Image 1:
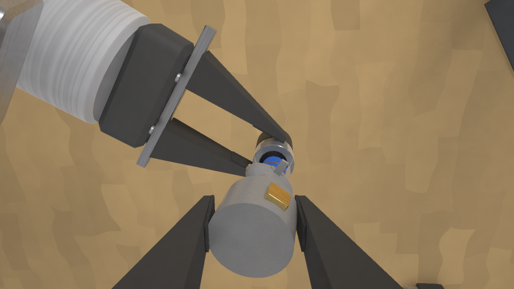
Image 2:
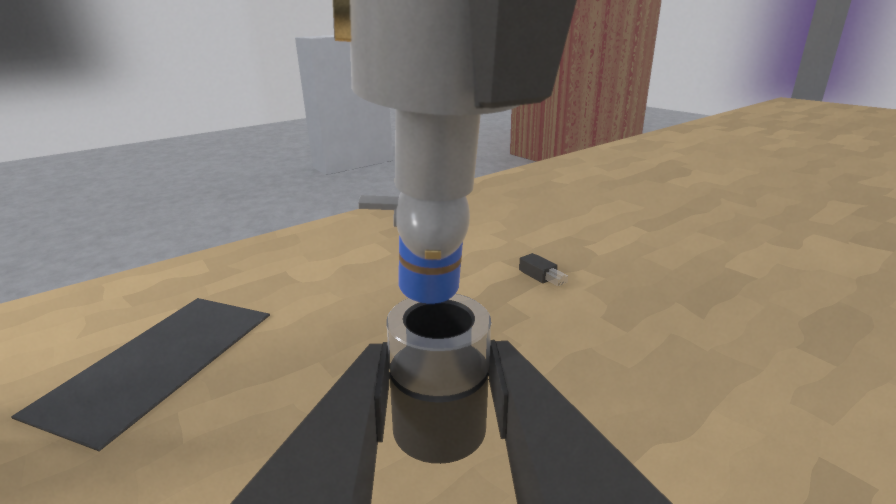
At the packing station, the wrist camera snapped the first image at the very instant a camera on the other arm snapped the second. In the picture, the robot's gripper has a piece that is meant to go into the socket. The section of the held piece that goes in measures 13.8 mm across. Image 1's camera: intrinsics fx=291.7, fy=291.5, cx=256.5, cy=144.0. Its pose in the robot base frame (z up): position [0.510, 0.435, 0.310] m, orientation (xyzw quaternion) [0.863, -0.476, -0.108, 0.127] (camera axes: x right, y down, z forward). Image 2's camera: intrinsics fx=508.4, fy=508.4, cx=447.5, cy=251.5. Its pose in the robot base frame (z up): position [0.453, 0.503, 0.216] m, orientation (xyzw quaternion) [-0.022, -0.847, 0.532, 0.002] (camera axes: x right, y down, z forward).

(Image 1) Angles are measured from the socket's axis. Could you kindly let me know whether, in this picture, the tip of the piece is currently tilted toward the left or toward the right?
The tip is tilted toward the right.
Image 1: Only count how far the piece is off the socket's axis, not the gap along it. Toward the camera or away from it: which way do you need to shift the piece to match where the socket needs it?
Away
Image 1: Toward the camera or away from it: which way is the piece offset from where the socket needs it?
Toward
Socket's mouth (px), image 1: x=273, y=164
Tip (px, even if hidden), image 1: x=274, y=167
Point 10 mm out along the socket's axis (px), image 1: x=272, y=171
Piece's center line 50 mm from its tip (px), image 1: x=257, y=217
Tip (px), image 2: x=428, y=286
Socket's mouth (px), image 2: x=438, y=317
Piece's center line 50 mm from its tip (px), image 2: x=441, y=56
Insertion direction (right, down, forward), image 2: [0.00, 0.90, 0.44]
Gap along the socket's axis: 9 mm
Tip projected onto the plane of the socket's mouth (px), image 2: x=429, y=318
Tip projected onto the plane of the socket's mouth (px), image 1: x=274, y=161
